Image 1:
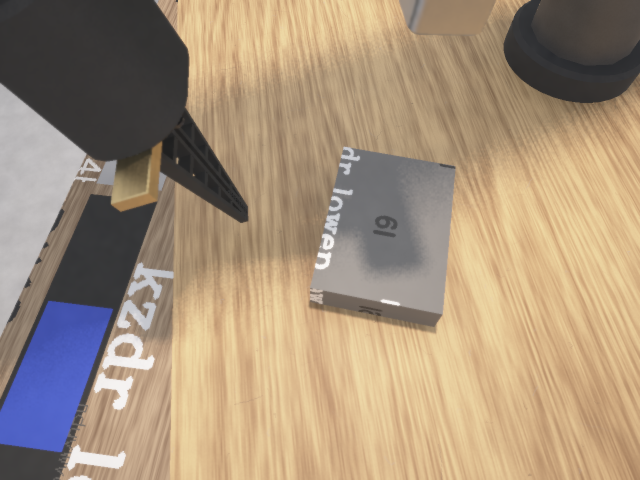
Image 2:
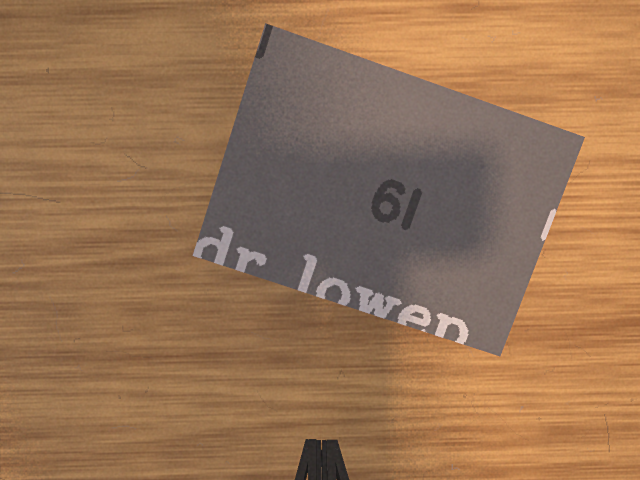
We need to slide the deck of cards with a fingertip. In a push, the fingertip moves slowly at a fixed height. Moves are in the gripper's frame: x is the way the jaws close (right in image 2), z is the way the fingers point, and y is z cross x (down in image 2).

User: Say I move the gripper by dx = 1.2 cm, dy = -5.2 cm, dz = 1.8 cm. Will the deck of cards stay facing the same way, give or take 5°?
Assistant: Yes

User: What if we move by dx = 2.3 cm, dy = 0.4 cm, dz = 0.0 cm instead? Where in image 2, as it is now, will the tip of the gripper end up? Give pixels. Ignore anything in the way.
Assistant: [396, 453]
